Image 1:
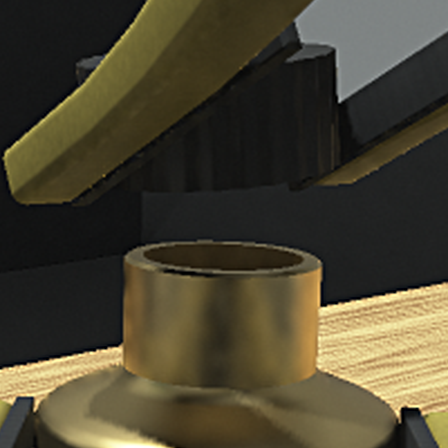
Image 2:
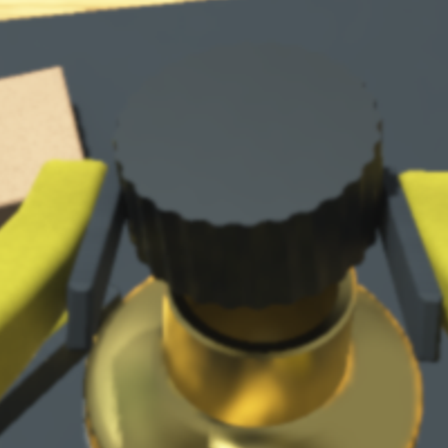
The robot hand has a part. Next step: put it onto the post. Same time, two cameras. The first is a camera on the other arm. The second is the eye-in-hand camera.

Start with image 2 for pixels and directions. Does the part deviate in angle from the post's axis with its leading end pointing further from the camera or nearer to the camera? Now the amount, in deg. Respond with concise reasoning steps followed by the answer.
Leading end at (255, 209)
10 mm back along its center line: (248, 140)
If it were straight, that would be at (259, 140)
The difference has a component of 0.4 px nearer to the camera
At about 6.69 px/mm, that's 0.4 / 6.69 = 0.1 mm
Its tail end leans asin(0.1 / 10) = 1° that way, so its leading end points further from the camera
=> 1° further

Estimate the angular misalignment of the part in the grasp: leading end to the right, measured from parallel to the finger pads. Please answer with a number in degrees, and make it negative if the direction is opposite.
6

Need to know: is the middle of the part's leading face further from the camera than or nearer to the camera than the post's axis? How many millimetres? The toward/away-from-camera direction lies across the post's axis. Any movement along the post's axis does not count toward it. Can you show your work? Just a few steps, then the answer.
Image 2: leading end at (255, 209), post at (260, 278)
Image 1: leading end at (213, 167), post at (223, 256)
Let g be the gap along the axis, d the offset away from image 2's camera, and s the offset to the right in image 2
s ≈ -1.1 mm
In image 2 it looks 7.2 mm out along the axis: 0.66 g + 0.75 d = 7.2
In image 1 it looks 9.5 mm out along the axis: 0.99 g + 0.14 d + 0.1 s = 9.5
Solving: g = 9.5 mm, d = 1.2 mm
=> 1.2 mm further

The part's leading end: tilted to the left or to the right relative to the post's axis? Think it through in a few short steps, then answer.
Leading end at (255, 209)
10 mm back along its center line: (248, 140)
If it were straight, that would be at (259, 140)
The difference has a component of 11.4 px to the left
At about 9.74 px/mm, that's 11.4 / 9.74 = 1.2 mm
Its tail end leans asin(1.2 / 10) = 7° that way, so its leading end points to the right
=> Right

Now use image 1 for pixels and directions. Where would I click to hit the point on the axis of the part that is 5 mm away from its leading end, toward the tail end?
(210, 121)

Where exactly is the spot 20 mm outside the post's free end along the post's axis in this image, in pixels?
(230, 71)

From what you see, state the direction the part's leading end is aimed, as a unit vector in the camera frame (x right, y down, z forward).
[0.05, 0.97, 0.22]

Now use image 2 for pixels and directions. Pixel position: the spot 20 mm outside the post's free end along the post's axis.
(269, 145)

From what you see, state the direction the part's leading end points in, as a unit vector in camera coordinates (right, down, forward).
[0.06, 0.80, 0.59]

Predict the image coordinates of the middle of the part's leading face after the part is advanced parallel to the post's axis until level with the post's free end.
(251, 270)

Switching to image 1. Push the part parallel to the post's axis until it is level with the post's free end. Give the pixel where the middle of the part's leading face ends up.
(210, 255)

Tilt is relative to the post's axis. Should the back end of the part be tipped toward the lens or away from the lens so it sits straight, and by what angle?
Away from the lens, 4°

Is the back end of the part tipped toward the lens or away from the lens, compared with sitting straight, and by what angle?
Toward the lens, 4°
